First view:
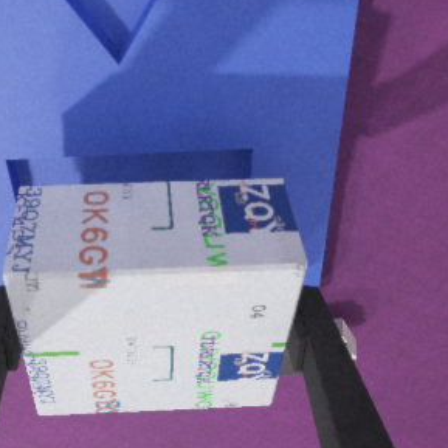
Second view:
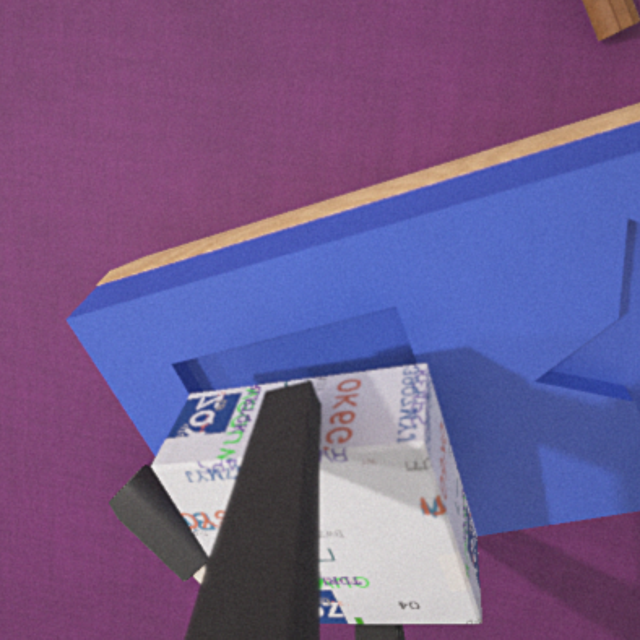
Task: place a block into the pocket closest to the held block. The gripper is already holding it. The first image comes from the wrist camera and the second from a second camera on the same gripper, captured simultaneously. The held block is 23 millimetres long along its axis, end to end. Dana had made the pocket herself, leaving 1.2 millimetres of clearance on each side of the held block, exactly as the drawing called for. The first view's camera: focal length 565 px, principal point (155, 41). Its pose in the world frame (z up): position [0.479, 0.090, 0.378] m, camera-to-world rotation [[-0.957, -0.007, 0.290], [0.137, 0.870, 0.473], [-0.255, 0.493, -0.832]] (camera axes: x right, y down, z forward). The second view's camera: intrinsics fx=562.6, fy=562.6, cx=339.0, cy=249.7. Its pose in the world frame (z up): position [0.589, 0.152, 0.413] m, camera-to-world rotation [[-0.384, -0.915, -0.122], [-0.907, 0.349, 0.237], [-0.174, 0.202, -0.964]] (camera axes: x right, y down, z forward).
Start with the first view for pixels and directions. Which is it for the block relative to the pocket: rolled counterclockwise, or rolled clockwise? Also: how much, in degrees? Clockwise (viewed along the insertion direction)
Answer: 3 degrees clockwise

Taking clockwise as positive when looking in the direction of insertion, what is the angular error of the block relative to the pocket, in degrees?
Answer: 3°

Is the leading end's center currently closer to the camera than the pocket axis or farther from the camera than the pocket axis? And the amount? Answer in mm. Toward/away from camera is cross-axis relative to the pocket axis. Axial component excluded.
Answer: 4.6 mm closer

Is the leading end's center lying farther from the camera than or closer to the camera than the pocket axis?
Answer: Closer

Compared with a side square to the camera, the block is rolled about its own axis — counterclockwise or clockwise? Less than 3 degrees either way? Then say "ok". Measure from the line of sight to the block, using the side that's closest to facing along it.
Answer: ok

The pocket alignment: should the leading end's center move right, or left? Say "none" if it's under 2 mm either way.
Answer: Left

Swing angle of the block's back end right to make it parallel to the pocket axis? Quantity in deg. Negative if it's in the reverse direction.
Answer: -2

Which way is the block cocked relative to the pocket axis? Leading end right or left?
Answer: Left

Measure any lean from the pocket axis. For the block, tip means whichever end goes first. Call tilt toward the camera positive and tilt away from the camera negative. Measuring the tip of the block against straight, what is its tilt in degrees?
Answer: +5°

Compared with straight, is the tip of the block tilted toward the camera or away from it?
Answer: The tip is tilted 5° toward the camera.

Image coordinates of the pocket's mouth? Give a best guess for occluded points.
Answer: (137, 239)

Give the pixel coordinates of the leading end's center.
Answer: (152, 259)

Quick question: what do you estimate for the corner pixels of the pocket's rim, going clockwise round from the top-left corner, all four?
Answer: (5, 159), (252, 148), (246, 306), (43, 314)

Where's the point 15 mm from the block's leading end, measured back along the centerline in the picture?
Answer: (154, 316)

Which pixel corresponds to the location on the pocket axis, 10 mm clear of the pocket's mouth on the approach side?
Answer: (136, 270)

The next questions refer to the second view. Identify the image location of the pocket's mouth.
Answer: (321, 426)

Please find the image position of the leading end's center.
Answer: (338, 464)

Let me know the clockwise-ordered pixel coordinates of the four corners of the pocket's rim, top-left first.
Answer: (171, 364), (396, 306), (462, 485), (263, 521)

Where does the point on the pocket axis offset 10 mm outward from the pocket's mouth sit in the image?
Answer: (316, 455)

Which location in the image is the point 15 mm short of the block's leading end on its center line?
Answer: (328, 517)

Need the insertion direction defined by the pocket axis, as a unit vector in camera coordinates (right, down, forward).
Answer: [0.09, -0.44, 0.89]

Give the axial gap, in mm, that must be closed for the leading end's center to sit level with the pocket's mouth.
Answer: 10.0 mm

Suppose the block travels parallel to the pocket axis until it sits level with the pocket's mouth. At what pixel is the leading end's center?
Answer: (342, 435)

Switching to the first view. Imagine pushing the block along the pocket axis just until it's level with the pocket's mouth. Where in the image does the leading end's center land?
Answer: (152, 228)
